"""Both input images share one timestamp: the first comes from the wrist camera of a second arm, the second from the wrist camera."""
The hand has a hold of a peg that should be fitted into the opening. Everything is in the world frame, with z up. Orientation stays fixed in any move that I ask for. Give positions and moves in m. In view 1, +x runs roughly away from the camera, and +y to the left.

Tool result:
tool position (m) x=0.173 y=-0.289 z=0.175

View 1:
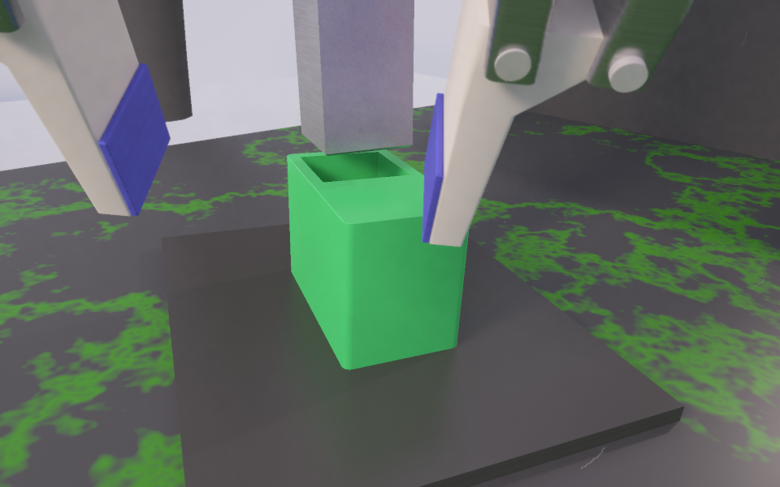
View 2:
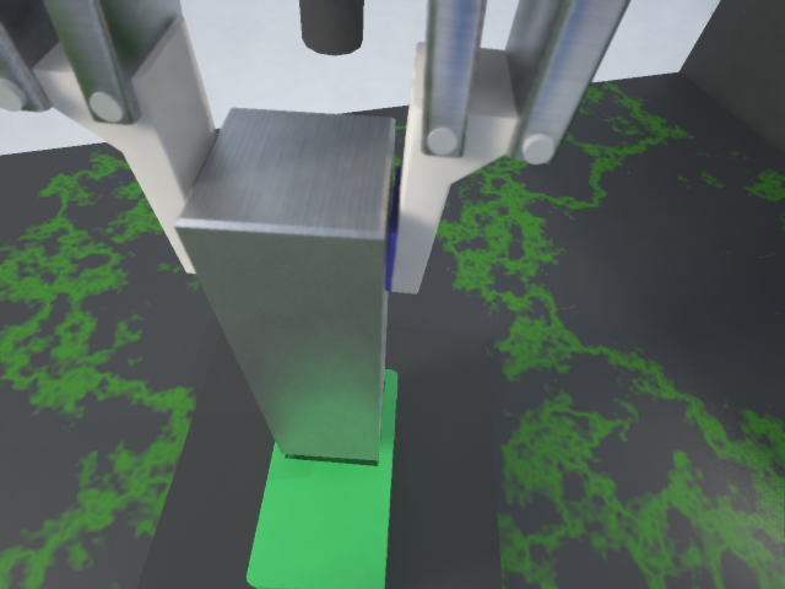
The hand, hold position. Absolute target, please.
x=0.173 y=-0.289 z=0.175
